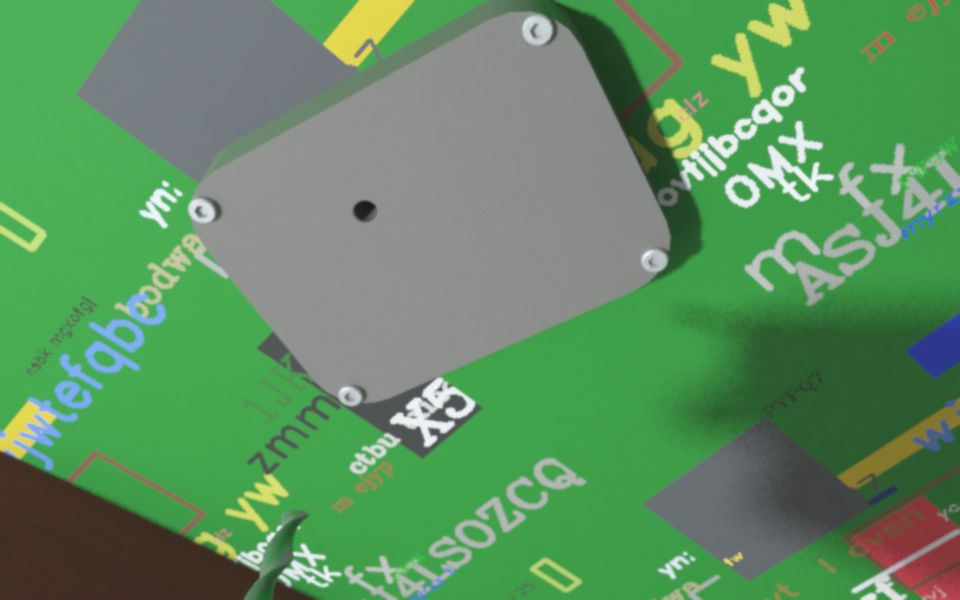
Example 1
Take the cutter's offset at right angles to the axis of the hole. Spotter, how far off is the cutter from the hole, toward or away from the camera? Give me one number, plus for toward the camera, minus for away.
-0.6 mm
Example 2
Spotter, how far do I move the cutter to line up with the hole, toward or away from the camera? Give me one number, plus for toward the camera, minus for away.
+0.6 mm
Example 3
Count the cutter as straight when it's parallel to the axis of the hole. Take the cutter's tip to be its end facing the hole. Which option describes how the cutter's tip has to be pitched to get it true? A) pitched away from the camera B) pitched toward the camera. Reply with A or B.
B
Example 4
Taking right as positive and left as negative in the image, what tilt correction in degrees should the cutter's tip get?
-6°
